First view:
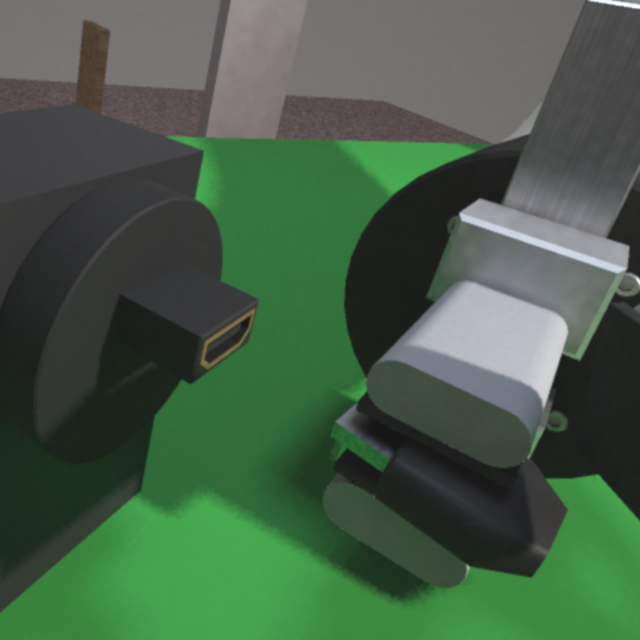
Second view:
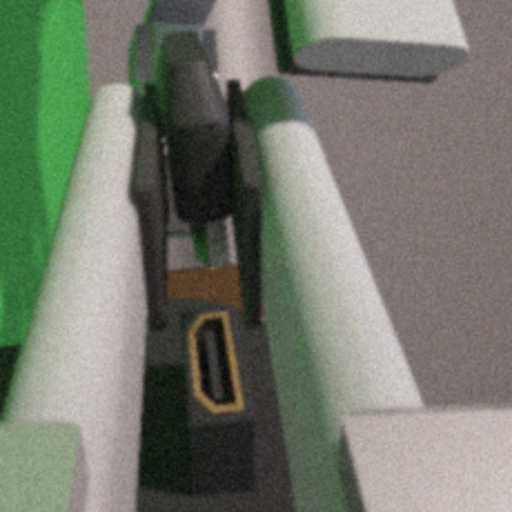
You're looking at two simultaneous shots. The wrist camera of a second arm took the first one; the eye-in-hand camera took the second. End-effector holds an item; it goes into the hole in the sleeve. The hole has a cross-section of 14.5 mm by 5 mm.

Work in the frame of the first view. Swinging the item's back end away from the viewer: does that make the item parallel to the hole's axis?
yes
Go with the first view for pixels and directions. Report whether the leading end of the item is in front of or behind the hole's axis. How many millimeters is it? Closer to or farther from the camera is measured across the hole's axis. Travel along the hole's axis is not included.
in front, 1.4 mm
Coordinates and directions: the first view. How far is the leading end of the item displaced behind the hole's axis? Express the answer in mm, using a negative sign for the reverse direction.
-1.4
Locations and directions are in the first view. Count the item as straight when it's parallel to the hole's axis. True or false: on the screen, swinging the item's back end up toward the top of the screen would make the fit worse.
False
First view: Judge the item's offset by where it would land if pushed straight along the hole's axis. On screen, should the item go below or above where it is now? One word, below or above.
above
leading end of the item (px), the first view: x=352, y=412
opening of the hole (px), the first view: x=227, y=340
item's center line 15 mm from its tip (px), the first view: x=446, y=474
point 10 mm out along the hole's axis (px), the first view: x=278, y=367
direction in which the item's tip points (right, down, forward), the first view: [-0.72, -0.45, 0.53]
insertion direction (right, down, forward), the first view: [-0.79, -0.37, 0.49]
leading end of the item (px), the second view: x=207, y=234
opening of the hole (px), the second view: x=213, y=358
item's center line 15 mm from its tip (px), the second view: x=195, y=141
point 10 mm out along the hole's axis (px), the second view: x=211, y=312
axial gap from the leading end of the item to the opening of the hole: 23.6 mm
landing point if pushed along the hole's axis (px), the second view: x=212, y=348
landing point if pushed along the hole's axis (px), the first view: x=222, y=343
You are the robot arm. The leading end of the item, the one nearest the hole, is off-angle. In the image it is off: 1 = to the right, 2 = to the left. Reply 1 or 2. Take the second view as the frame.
1
